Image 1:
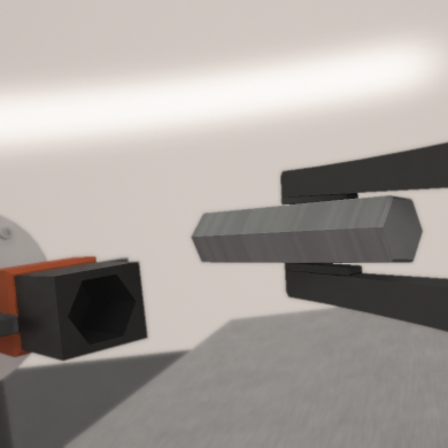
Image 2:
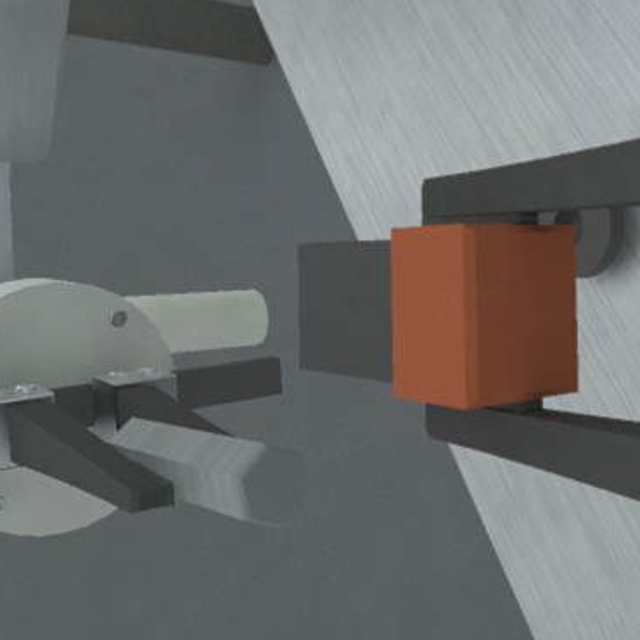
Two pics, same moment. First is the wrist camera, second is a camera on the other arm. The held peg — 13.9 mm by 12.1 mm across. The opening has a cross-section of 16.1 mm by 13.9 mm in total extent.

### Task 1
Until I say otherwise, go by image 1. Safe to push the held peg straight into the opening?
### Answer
Not yet. Swing the held peg's back end 3 degrees nearer to the camera, pivoting on its tip. Turn it 10 degrees anticlockwise, as seen from its back end. Move the held peg 16.3 mm toward the bottom of the picture and 26.3 mm nearer to the camera. Then guide it straight in.
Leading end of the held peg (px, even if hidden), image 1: (212, 238)
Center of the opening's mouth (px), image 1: (103, 308)
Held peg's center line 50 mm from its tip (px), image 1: (371, 230)
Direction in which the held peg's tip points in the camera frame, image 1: [-0.70, 0.11, 0.70]
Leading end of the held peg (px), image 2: (275, 486)
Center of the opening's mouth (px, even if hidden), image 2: (344, 303)
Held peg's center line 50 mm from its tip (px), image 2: (151, 453)
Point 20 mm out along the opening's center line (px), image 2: (281, 300)
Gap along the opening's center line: 3.3 mm
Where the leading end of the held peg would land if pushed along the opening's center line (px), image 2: (286, 490)
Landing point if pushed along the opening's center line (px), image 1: (204, 238)

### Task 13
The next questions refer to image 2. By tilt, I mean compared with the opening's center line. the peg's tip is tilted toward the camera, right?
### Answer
yes

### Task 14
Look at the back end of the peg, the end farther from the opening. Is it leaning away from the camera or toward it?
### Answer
Away
